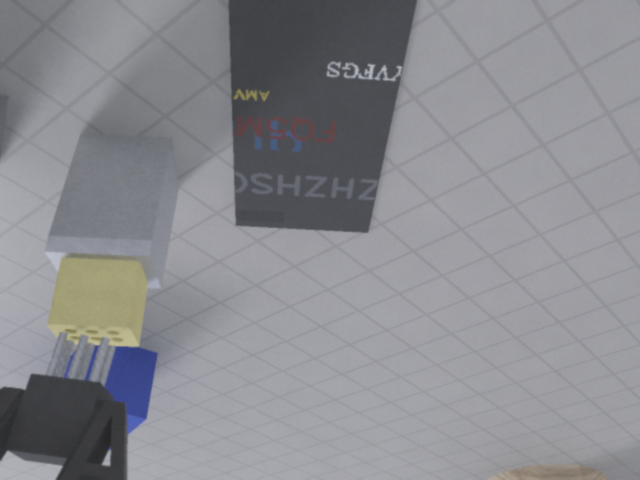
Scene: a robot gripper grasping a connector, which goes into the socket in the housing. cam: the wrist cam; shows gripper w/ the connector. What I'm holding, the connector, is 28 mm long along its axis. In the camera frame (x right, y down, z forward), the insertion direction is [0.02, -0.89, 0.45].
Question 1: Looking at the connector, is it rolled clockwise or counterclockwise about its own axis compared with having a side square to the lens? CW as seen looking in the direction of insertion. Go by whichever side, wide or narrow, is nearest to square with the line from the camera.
counterclockwise
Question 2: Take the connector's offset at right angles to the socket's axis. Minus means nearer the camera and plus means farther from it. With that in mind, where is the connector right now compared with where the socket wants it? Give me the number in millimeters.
-4.8 mm
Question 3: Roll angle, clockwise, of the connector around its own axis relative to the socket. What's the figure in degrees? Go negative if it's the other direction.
-4
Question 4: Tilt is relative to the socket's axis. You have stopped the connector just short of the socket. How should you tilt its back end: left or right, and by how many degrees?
Right, 7°
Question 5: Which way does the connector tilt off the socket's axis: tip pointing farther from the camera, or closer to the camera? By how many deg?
0°
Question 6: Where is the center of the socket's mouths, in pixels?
[94, 335]
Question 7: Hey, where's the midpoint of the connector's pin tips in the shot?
[87, 340]
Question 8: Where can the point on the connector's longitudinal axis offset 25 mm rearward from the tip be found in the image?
[54, 445]
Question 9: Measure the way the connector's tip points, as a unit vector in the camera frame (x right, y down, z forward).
[0.13, -0.86, 0.49]
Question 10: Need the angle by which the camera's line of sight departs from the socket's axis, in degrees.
72°
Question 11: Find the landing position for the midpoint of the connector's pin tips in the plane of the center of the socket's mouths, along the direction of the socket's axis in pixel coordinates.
[89, 328]
